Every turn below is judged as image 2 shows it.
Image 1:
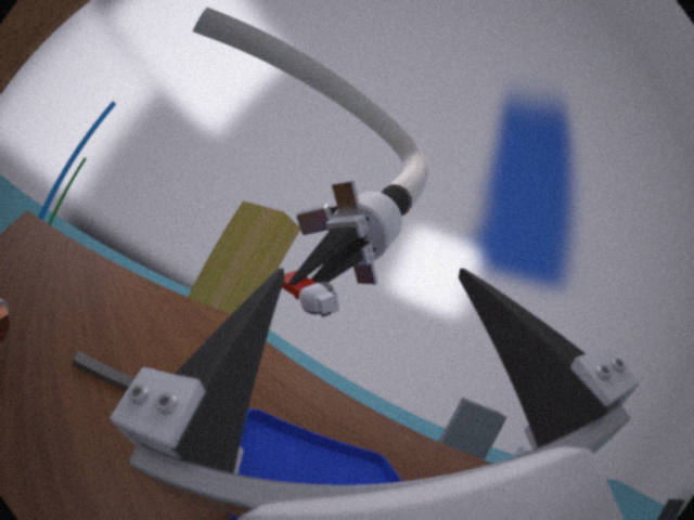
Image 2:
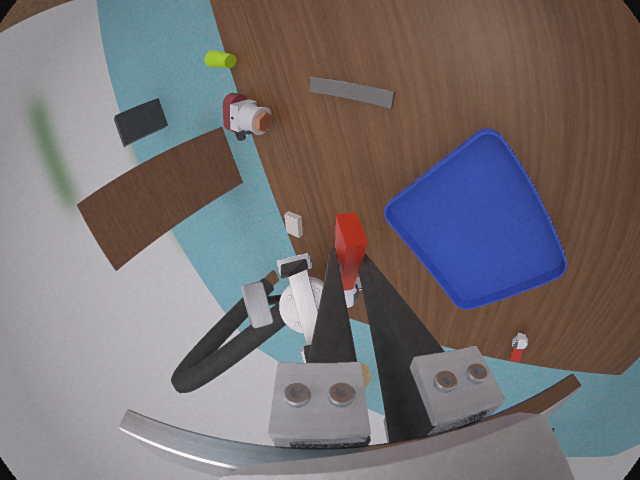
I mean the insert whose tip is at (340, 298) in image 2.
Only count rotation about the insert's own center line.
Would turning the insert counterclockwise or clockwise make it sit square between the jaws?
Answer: Clockwise
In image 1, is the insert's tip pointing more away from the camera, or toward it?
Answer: Toward
